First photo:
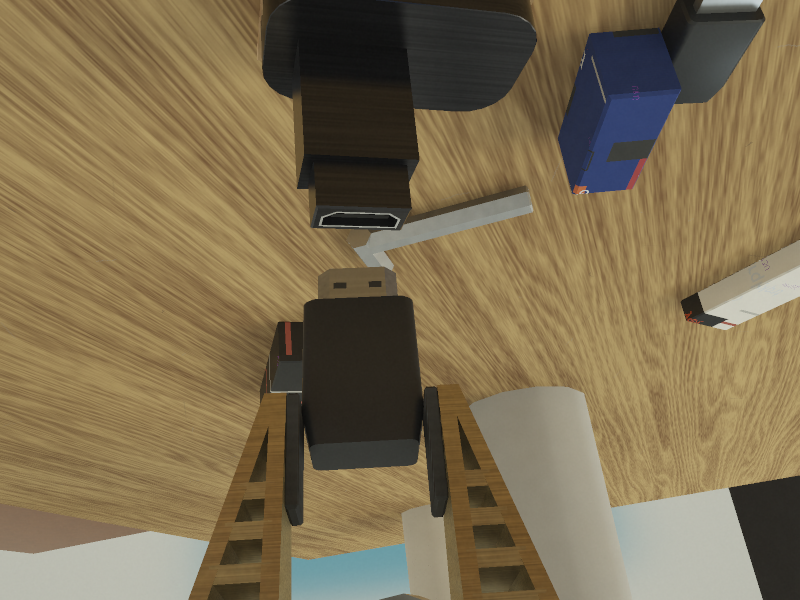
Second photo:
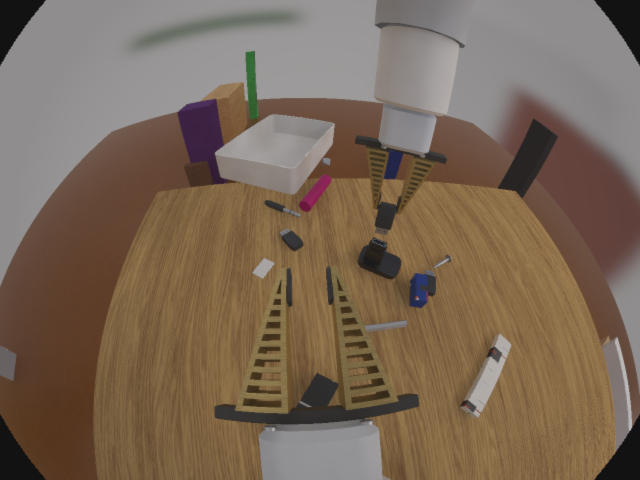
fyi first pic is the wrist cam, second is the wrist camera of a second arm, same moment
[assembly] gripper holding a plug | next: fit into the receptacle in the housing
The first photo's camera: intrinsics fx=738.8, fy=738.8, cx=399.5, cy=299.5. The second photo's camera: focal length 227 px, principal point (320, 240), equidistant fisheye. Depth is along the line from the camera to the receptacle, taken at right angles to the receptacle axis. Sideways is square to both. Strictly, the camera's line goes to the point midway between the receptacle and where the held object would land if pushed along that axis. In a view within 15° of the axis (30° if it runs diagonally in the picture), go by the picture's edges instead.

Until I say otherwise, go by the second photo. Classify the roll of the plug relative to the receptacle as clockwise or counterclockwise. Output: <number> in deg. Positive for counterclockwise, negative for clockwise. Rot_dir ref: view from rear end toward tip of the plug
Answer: 11.2
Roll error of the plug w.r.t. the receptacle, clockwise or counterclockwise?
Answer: counterclockwise
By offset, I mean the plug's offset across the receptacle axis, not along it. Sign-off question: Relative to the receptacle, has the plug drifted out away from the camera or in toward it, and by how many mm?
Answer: Out away from the camera, 3.0 mm
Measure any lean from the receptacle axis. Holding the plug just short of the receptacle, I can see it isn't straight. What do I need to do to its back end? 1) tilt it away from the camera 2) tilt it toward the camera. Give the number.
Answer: 2
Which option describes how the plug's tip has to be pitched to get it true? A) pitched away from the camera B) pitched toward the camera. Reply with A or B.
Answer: A
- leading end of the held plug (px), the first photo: (357, 275)
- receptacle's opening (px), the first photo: (360, 219)
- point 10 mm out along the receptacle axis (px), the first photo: (364, 267)
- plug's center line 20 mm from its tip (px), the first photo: (361, 366)
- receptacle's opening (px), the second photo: (379, 242)
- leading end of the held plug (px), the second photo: (380, 233)
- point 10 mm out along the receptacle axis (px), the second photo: (381, 237)
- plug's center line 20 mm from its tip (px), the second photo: (385, 217)
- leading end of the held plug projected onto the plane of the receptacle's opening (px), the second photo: (378, 239)
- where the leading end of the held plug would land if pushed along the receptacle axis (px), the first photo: (352, 212)
